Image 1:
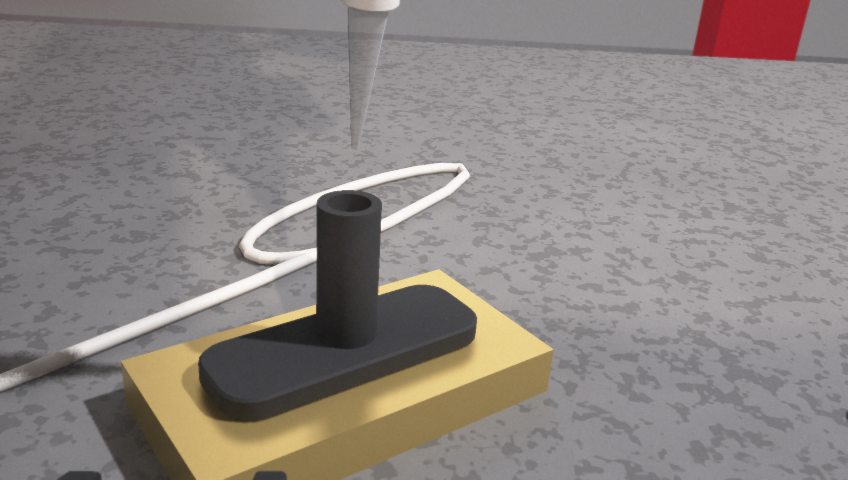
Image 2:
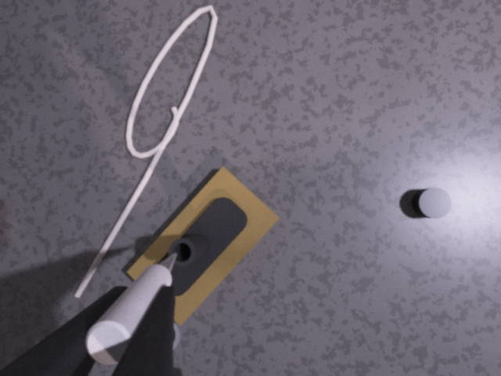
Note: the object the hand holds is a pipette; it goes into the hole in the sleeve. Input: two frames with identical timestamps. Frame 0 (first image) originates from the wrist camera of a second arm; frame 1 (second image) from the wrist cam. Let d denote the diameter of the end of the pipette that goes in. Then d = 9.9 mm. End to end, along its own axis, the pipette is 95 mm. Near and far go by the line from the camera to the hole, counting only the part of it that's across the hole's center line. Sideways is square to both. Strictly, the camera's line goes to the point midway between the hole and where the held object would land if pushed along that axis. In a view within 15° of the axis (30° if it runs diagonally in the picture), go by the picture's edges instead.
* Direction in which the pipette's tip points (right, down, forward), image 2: [0.00, -0.10, 1.00]
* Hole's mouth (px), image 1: (349, 202)

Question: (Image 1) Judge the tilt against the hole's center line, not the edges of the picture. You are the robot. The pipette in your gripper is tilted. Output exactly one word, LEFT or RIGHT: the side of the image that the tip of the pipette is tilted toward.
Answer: LEFT

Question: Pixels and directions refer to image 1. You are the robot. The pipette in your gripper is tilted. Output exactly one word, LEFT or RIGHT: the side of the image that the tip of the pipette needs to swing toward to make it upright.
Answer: RIGHT

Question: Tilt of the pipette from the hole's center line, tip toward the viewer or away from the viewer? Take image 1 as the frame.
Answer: Away
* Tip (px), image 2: (175, 254)
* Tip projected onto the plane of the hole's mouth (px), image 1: (353, 201)
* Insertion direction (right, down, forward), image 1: [-0.06, 0.90, 0.44]
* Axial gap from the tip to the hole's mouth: 15.3 mm
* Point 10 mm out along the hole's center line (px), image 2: (176, 254)
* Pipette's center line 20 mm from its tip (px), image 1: (361, 77)
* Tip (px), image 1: (354, 147)
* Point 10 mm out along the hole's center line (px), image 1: (350, 167)
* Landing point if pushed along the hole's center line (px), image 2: (183, 251)

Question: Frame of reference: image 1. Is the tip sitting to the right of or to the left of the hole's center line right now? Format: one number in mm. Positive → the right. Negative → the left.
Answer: +1.1

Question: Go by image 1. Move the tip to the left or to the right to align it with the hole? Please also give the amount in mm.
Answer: Left, 1.1 mm

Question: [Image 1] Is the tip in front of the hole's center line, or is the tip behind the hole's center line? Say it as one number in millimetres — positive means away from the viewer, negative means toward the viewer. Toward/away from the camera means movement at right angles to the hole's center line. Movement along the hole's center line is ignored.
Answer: +0.6
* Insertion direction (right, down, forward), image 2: [0.11, 0.06, 0.99]
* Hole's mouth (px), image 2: (181, 252)
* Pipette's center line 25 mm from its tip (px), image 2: (164, 268)
